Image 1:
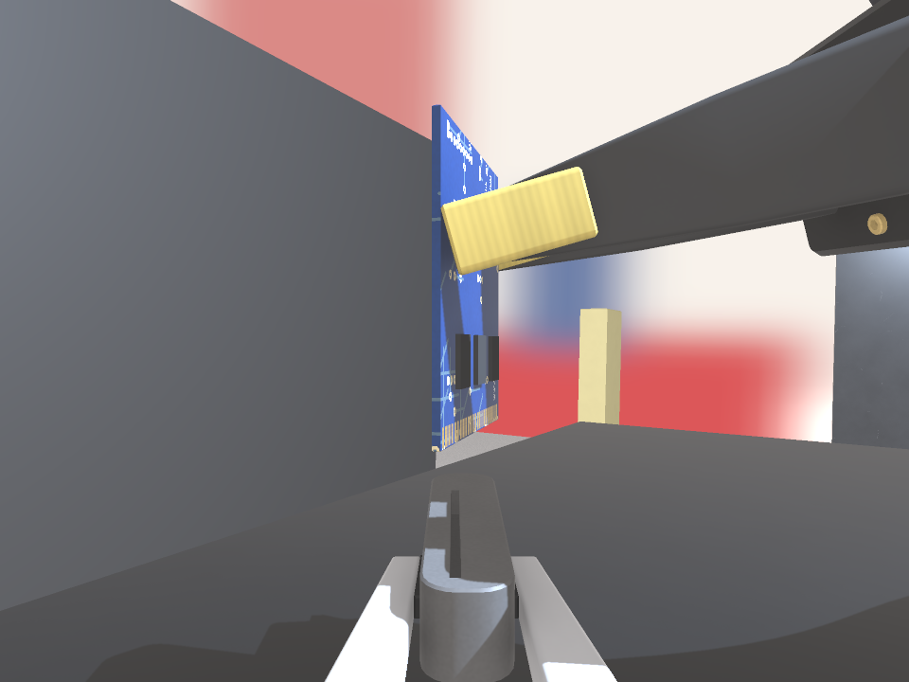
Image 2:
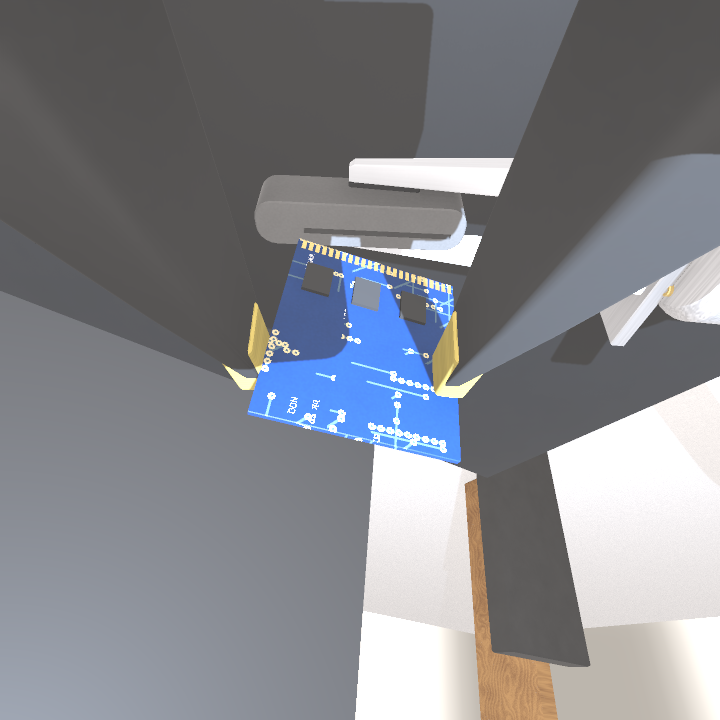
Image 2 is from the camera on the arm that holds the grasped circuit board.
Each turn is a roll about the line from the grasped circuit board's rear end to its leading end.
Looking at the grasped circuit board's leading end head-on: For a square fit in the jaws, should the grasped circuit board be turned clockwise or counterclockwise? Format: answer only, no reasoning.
Clockwise
